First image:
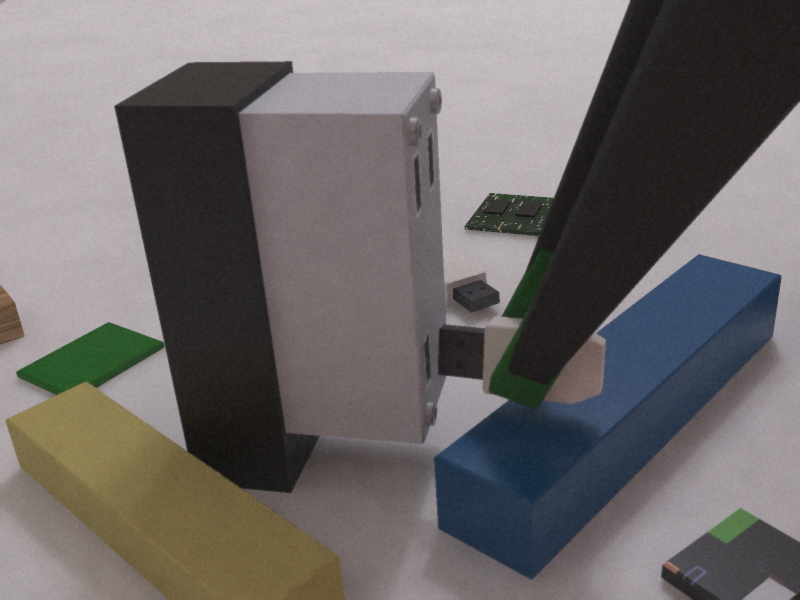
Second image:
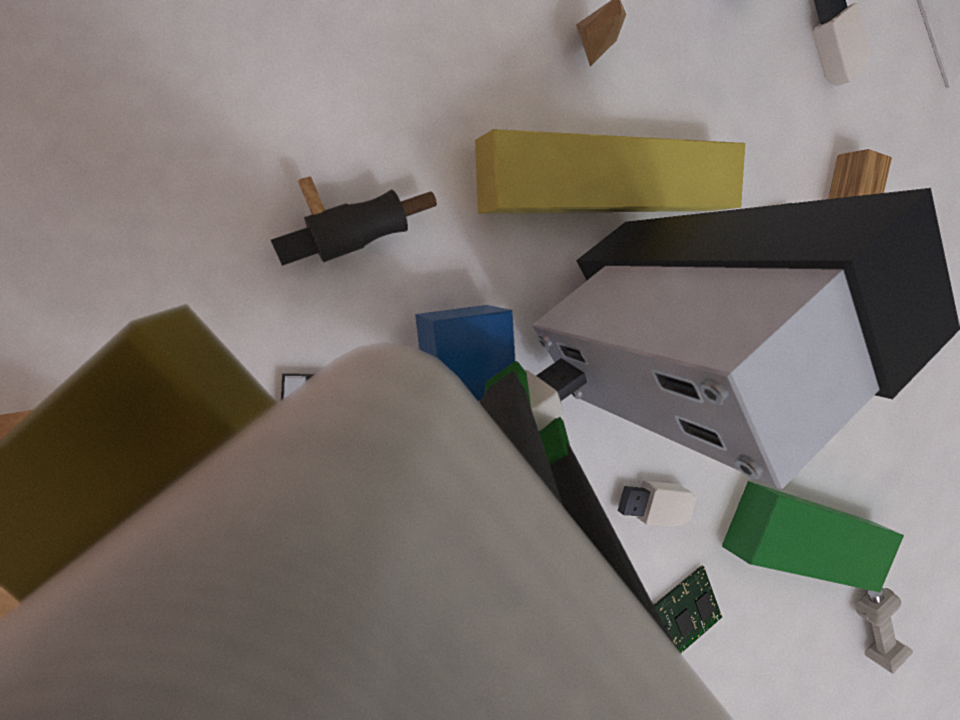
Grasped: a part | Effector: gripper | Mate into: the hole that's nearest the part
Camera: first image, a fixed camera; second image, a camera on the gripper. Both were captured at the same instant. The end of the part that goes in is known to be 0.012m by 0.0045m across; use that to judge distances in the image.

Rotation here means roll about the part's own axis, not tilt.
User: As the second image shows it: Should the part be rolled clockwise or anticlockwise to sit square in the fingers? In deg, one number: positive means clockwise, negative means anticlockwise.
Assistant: -26
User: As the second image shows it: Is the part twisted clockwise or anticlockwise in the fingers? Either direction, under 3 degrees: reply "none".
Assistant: Clockwise
